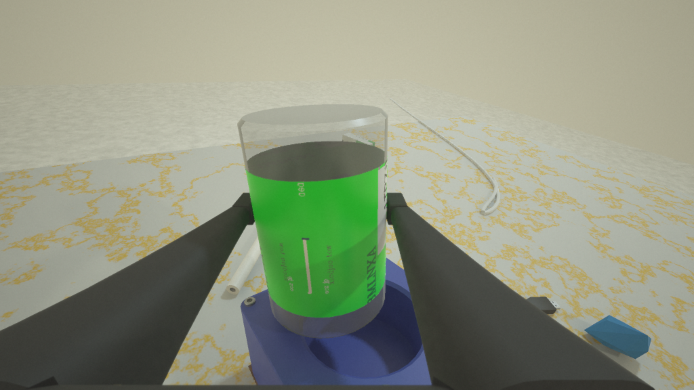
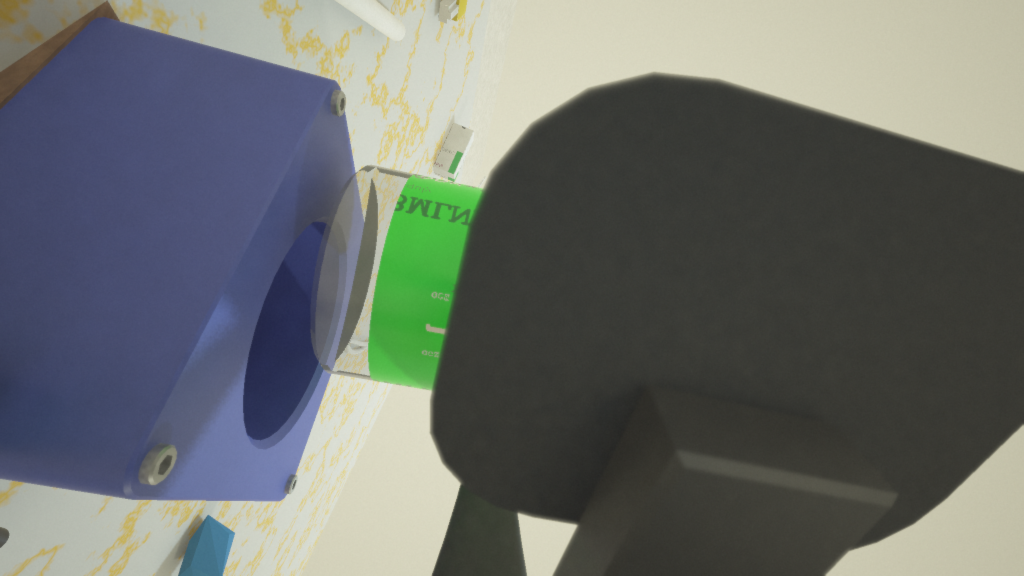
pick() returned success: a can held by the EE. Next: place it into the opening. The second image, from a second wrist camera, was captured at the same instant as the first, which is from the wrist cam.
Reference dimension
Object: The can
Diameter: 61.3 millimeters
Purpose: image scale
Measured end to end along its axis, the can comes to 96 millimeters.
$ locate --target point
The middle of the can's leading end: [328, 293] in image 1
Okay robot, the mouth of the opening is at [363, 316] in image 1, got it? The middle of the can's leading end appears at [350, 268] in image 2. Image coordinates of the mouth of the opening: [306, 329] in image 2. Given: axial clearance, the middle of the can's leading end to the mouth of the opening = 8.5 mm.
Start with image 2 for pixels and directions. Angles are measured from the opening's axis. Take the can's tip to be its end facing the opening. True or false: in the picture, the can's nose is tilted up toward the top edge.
False

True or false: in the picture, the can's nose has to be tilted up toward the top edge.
True

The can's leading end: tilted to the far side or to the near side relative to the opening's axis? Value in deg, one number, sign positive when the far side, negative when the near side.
+1

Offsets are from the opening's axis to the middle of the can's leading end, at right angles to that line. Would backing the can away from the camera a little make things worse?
No

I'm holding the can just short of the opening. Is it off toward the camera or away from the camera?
It's off toward the camera.
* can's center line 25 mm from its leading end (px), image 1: [325, 255]
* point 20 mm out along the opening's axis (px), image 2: [374, 343]
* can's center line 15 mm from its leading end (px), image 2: [401, 278]
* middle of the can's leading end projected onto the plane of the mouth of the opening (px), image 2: [321, 261]
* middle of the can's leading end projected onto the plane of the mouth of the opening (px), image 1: [328, 305]

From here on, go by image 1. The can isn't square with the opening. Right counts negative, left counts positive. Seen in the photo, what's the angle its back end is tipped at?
2°

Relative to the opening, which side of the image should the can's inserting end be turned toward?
Left
